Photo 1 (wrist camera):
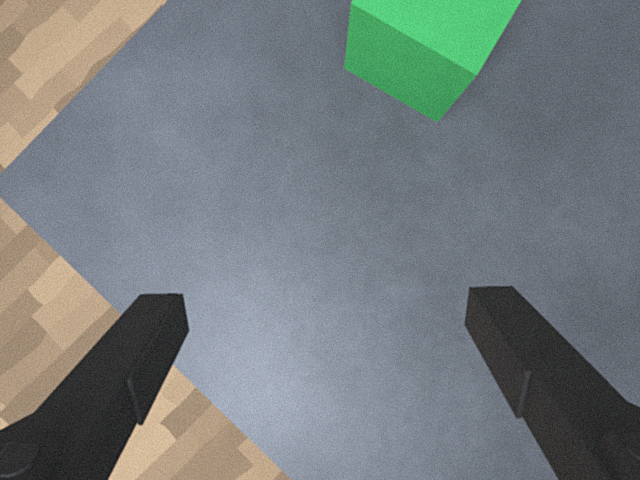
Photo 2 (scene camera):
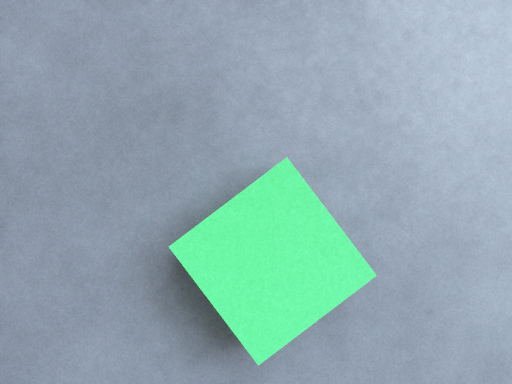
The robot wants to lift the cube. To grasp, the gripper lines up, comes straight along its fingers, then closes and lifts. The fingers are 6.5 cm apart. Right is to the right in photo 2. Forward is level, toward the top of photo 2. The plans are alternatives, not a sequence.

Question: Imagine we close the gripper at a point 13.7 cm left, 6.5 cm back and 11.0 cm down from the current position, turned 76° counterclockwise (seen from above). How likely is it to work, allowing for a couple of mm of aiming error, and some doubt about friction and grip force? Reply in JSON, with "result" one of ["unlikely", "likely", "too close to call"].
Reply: {"result": "unlikely"}

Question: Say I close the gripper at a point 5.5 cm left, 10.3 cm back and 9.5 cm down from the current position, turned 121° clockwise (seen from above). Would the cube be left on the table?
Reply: Yes

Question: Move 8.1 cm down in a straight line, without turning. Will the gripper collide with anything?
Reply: No

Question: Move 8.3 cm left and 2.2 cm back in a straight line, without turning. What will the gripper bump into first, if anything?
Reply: Nothing
